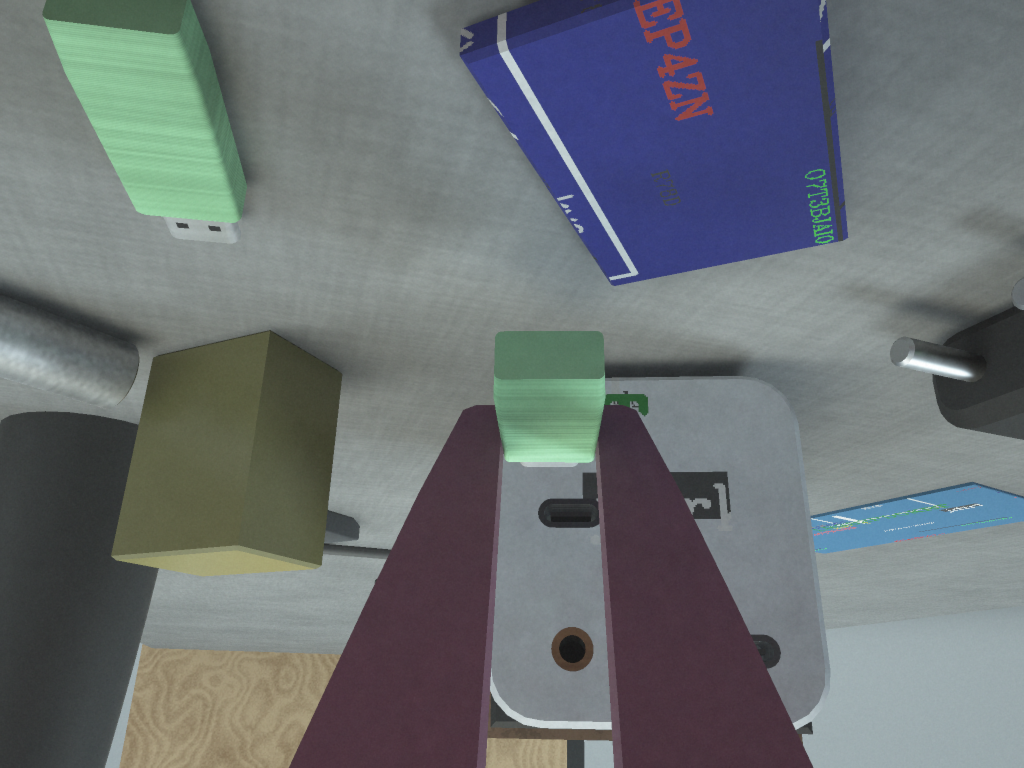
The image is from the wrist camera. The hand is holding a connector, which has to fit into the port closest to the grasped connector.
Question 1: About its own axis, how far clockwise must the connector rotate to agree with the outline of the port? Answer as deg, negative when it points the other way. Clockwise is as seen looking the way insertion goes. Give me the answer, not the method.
0

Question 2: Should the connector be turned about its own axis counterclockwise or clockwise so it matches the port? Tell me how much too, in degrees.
0°

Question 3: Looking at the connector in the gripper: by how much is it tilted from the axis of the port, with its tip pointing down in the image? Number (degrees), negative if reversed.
0

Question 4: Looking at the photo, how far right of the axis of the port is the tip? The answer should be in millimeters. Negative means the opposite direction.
-2.7

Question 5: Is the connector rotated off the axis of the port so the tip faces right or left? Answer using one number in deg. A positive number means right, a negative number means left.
-2

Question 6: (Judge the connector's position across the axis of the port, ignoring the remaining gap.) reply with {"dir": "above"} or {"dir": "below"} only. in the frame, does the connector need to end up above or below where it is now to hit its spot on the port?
{"dir": "below"}

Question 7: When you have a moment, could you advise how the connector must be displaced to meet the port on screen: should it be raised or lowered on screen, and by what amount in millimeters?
Lowered, 2.6 mm

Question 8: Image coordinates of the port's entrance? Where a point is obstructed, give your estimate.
(570, 512)

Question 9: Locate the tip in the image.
(549, 458)

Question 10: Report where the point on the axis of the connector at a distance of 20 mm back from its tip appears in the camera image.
(549, 407)

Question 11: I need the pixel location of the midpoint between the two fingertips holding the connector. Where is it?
(549, 416)

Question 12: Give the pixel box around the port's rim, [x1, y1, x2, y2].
[544, 504, 597, 521]

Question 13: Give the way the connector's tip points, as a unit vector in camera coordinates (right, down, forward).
[0.04, 0.38, 0.92]

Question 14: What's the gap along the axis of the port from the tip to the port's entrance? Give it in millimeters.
Unclear from nearly end-on: probably 16 to 30 mm. A side view would settle it.

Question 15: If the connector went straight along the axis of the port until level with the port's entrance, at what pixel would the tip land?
(553, 497)

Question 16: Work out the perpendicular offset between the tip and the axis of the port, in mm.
3.7
